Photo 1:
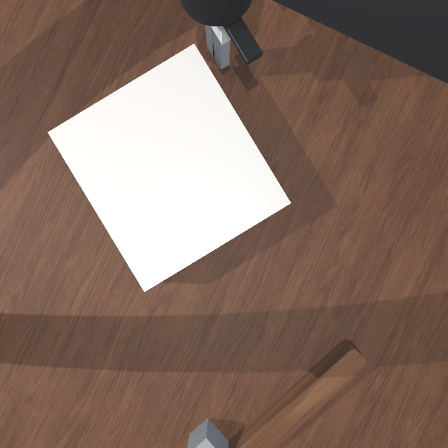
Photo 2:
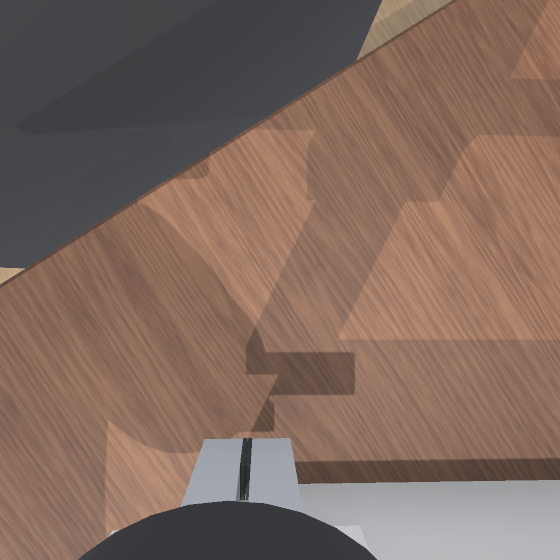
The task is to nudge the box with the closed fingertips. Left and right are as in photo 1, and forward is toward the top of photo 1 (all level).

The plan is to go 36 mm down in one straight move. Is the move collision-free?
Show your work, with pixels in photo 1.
Path of the gripper's tip: [218, 55] to [218, 74]
Height above the table: 22 mm to -14 mm
After 23 mm, a finger hits the table at [222, 66].
Answer: No.
